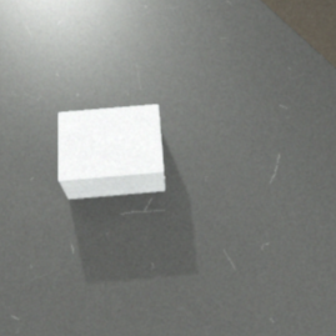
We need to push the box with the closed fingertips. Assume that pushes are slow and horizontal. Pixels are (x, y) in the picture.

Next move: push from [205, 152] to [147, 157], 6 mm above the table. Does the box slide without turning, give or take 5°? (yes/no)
yes
